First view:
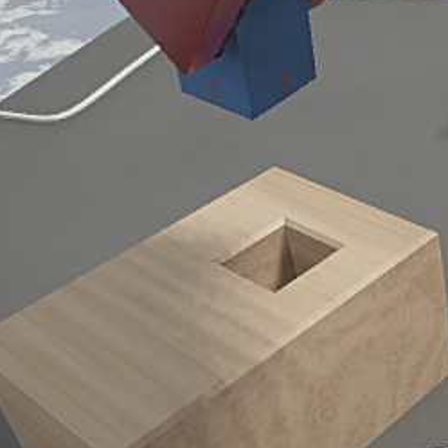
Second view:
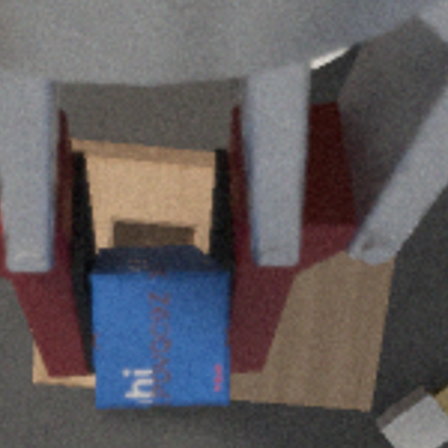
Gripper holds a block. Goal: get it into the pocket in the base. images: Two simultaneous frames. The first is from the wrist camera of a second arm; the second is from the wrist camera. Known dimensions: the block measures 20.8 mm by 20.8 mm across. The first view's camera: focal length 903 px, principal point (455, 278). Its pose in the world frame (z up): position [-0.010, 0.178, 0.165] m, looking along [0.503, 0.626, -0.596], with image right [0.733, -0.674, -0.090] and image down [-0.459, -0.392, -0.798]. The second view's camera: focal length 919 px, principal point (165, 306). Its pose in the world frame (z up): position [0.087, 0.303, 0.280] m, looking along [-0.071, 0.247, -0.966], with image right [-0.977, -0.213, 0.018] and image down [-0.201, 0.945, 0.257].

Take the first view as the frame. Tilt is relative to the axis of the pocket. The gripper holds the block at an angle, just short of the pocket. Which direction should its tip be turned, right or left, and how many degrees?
Right, 3 degrees
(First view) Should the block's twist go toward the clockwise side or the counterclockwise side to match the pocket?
clockwise
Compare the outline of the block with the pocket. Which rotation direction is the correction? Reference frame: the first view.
Clockwise
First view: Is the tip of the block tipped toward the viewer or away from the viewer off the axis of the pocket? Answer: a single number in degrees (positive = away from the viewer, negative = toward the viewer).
+7
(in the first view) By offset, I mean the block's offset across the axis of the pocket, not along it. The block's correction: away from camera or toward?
Away from the camera.
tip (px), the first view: (250, 88)
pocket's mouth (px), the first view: (278, 253)
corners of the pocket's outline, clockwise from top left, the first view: (218, 260), (283, 220), (339, 245), (273, 289)
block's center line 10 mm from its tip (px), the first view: (243, 47)
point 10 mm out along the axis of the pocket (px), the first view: (270, 220)
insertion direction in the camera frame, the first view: [0.09, 0.80, 0.60]
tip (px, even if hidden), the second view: (148, 292)
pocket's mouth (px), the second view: (151, 265)
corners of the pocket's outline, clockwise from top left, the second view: (114, 221), (195, 228), (187, 307), (108, 300)
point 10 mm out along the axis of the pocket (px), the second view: (151, 273)
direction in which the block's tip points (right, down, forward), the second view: [-0.05, -0.13, 0.99]
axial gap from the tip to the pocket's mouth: 46 mm
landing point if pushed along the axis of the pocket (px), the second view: (148, 251)
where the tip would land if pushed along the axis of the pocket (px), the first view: (291, 255)
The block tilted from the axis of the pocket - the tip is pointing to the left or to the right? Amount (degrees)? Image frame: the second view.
left, 2°
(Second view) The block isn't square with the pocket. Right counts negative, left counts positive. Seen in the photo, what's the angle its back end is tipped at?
-2°
